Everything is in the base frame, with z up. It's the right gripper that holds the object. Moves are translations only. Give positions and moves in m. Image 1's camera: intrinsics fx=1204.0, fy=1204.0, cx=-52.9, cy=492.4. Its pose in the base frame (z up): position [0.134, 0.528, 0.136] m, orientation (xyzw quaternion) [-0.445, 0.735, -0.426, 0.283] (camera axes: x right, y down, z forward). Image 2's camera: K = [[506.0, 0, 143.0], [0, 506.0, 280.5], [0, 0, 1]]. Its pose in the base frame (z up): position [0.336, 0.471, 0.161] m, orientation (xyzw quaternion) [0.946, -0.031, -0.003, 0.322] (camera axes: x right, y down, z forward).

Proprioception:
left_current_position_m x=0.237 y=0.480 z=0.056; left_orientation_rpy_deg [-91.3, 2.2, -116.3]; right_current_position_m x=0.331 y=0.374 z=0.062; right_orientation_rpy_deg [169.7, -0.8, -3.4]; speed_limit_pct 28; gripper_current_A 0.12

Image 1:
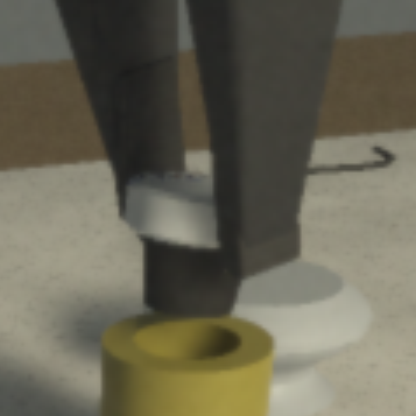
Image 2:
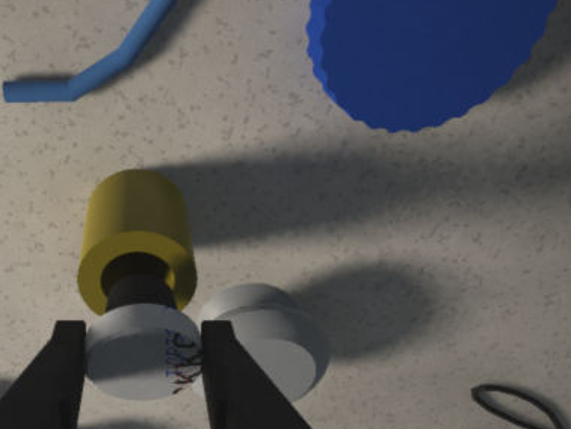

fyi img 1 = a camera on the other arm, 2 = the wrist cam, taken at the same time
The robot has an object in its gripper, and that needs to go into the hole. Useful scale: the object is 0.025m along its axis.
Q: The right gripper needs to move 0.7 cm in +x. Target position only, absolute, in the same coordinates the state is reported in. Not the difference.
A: x=0.338 y=0.374 z=0.062
